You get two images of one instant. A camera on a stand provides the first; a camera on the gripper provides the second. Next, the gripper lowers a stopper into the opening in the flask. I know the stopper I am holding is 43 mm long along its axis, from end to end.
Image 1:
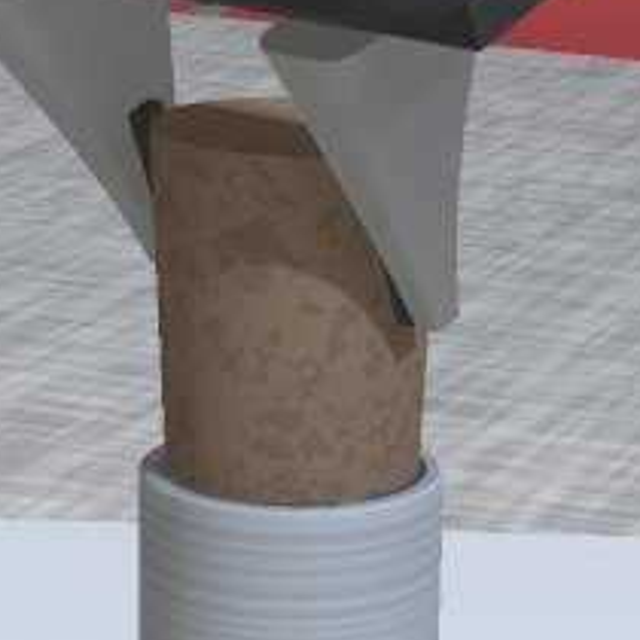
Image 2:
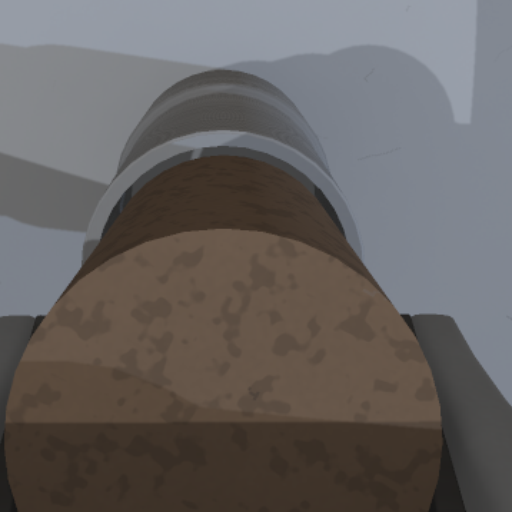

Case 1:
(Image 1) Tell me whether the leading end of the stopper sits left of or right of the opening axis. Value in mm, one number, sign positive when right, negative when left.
0.0
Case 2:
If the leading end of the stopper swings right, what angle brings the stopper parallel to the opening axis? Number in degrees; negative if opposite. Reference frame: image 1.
0
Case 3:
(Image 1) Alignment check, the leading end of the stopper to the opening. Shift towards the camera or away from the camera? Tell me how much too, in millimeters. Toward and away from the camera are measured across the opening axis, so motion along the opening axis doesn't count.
0.1 mm away
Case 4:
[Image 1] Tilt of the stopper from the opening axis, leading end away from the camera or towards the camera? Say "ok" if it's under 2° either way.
ok
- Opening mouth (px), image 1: (292, 465)
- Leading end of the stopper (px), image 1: (292, 464)
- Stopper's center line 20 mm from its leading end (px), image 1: (294, 310)
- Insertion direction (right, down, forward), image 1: [-0.04, 0.95, 0.32]
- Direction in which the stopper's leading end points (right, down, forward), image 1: [-0.04, 0.95, 0.32]
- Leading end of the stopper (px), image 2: (224, 272)
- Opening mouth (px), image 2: (223, 271)
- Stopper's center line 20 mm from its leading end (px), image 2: (223, 331)
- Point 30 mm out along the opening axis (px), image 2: (223, 369)
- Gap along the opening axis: 0.2 mm
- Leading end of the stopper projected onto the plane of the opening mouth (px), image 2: (224, 272)
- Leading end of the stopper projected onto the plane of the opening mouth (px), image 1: (292, 465)
